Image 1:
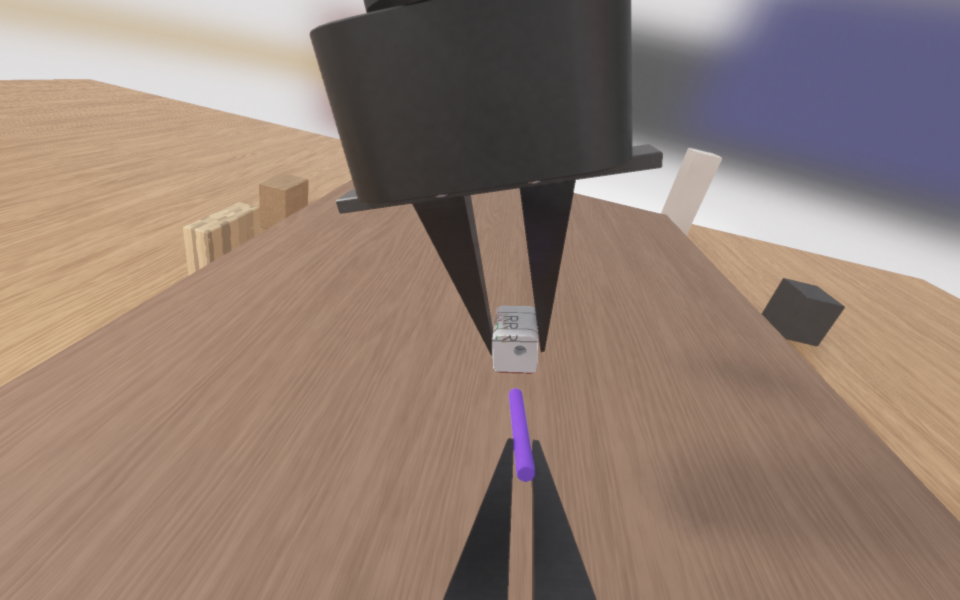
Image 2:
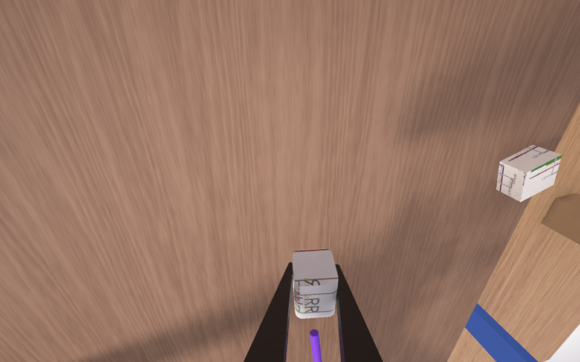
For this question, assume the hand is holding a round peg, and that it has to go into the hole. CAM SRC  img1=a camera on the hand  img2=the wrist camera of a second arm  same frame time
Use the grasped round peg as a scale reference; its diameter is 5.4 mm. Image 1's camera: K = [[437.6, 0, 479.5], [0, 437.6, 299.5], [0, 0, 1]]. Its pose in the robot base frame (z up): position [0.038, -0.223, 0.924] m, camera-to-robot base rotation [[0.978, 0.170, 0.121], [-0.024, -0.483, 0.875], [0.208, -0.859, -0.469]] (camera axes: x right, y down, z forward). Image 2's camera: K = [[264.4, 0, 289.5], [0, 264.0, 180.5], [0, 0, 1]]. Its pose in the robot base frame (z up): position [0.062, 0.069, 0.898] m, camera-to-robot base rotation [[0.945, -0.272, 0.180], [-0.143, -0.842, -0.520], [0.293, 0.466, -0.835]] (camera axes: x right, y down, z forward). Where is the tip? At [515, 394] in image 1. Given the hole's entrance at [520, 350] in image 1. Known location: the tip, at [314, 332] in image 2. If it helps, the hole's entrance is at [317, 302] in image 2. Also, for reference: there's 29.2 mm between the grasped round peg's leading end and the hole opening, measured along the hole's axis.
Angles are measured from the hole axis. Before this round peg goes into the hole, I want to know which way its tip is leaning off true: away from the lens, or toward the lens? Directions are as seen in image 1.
Away from the lens
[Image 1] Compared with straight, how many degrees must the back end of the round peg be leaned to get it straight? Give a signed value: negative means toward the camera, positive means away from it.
+15°
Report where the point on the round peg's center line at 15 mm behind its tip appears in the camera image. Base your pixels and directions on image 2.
[316, 351]
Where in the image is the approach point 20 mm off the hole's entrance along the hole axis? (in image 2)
[316, 323]
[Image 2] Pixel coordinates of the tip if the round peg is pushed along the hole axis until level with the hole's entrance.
[315, 302]
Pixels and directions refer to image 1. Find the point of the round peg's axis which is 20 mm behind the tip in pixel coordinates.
[519, 420]
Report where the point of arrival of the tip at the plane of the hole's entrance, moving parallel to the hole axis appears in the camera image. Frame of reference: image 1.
[517, 350]
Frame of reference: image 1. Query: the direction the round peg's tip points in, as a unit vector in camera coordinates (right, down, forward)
[0.02, -0.25, 0.97]
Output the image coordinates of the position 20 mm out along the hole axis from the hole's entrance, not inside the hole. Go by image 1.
[519, 379]
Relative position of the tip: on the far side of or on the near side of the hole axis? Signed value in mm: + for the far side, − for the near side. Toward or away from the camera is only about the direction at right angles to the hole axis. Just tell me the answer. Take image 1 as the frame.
0
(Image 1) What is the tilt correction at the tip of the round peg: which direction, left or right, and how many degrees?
Right, 5°
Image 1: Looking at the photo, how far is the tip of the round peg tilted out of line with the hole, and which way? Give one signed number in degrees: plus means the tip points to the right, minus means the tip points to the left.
-5°
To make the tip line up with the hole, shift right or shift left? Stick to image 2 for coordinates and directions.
Right
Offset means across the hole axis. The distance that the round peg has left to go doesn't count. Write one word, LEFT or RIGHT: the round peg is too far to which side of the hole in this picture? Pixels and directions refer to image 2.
LEFT
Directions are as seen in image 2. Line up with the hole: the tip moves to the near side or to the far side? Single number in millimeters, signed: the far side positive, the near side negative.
0
